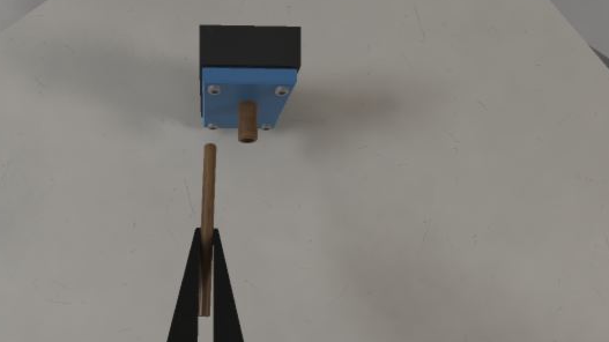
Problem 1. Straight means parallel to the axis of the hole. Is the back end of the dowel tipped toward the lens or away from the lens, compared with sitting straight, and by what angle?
Toward the lens, 5°
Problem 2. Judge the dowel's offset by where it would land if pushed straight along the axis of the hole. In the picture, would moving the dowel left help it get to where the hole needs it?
No
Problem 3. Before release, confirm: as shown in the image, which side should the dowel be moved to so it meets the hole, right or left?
Right
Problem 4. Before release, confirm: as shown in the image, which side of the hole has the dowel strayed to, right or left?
Left
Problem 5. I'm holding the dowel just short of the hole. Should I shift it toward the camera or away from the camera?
I should shift it away from the camera.
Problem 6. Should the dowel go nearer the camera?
No
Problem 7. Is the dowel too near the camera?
Yes
